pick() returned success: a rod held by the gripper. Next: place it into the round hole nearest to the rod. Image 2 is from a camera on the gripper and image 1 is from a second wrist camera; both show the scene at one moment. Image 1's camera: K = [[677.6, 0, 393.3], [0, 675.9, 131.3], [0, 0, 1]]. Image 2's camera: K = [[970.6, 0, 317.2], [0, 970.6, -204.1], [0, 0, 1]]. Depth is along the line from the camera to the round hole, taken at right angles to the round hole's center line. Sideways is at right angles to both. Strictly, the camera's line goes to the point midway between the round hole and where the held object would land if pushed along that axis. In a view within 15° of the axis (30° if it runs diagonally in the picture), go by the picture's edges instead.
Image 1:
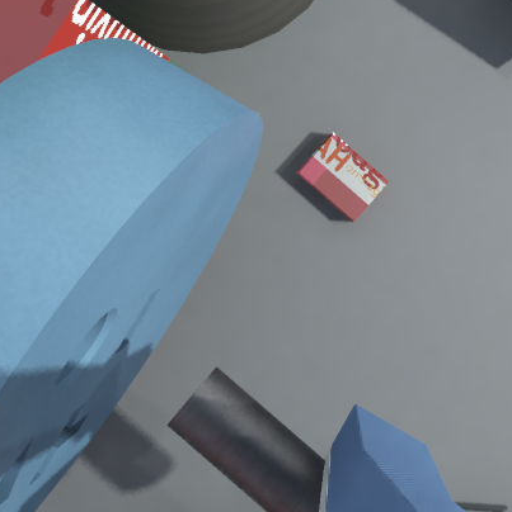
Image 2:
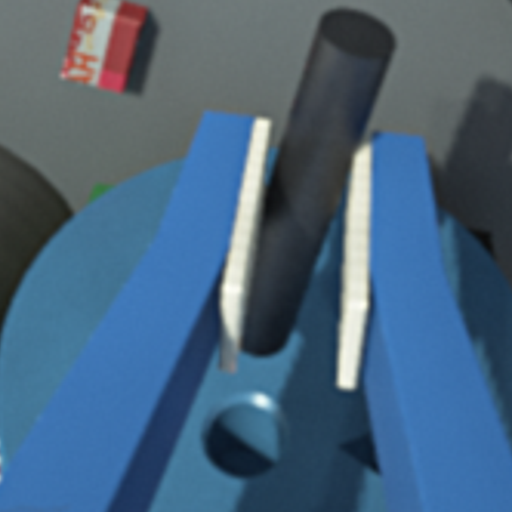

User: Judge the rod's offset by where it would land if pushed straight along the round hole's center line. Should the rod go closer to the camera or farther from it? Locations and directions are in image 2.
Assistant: Closer

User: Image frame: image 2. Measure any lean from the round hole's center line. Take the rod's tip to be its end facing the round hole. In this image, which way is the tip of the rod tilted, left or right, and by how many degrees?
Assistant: Left, 10 degrees

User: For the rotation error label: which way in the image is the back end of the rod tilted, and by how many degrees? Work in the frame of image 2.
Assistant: Right, 10°

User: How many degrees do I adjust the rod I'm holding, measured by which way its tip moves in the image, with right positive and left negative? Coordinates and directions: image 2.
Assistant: 10°
